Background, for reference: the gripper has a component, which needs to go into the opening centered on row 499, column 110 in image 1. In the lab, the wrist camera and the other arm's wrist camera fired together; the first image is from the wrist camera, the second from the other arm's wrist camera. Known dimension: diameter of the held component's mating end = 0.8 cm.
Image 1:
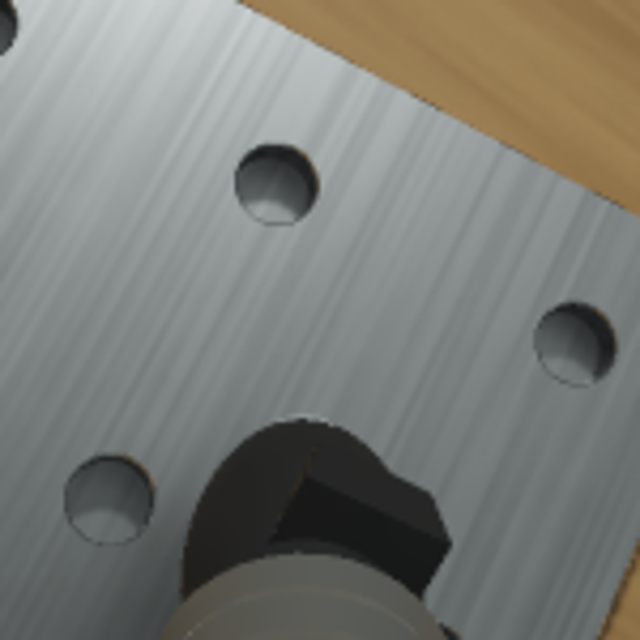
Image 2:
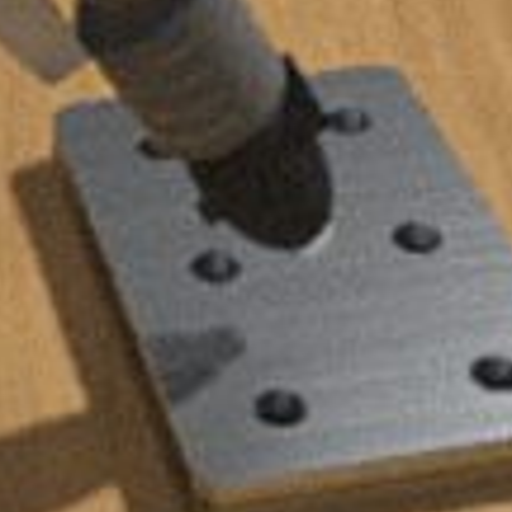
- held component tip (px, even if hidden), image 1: (302, 453)
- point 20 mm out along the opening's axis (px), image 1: (123, 480)
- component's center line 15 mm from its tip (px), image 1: (302, 532)
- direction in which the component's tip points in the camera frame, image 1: [0.00, -0.27, 0.96]
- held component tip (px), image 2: (308, 238)
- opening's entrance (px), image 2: (214, 266)
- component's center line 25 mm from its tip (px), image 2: (248, 148)
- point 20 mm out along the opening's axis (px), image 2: (226, 169)
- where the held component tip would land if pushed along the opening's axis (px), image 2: (297, 308)
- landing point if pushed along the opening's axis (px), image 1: (278, 468)

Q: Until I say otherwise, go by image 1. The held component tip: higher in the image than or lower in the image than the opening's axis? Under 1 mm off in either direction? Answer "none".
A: higher

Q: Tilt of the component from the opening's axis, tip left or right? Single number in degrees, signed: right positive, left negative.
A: 7.9

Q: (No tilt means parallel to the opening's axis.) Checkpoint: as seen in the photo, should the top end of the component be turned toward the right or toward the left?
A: right

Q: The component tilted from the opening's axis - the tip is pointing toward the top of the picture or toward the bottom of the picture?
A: up

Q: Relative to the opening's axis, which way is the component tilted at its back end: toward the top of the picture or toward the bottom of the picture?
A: down
